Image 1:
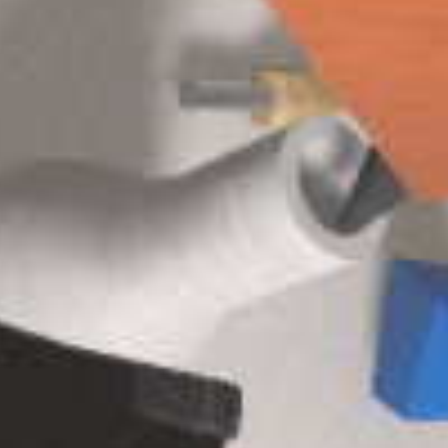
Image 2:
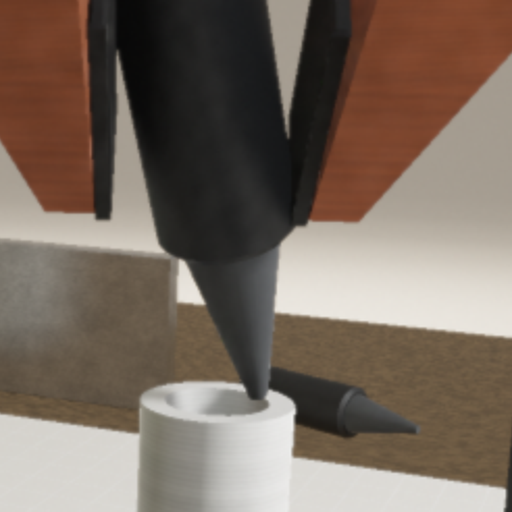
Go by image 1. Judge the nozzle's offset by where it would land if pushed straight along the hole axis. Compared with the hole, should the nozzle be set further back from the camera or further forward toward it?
Further back
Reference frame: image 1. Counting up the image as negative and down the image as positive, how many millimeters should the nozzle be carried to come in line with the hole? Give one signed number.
-4.4 mm
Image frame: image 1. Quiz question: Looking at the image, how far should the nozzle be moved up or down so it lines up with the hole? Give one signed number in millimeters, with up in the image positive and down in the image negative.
+4.4 mm
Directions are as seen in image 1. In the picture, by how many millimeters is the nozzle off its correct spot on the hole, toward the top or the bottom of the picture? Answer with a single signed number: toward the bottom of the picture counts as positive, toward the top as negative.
+4.4 mm
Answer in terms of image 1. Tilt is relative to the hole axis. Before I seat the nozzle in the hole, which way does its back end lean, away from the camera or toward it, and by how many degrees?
Toward the camera, by 7 degrees.
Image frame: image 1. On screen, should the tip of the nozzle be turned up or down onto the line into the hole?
up
